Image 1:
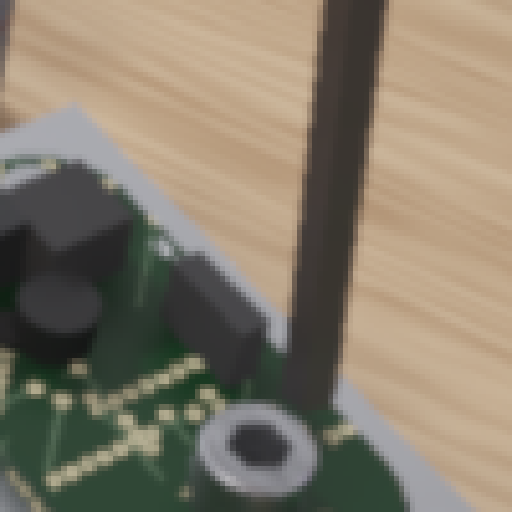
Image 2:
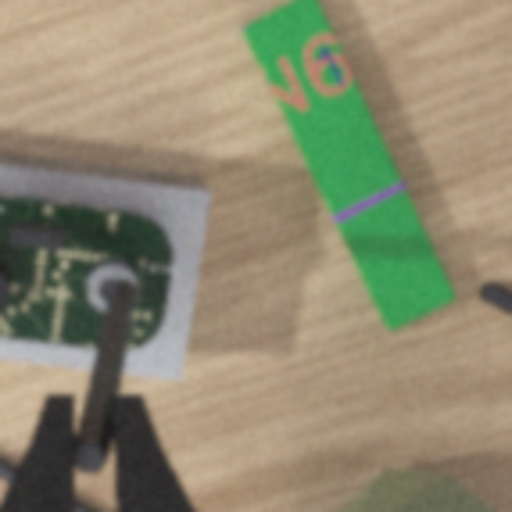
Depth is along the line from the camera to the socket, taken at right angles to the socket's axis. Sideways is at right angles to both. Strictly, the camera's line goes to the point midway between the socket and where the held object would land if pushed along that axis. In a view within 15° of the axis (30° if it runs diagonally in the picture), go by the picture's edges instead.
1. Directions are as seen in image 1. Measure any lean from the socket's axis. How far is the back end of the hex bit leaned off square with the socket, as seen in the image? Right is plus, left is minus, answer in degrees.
-7.0°

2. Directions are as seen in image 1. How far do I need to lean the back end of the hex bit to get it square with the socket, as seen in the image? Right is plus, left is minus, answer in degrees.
7.0°

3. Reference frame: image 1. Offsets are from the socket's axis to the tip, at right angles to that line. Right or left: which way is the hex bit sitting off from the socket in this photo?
right
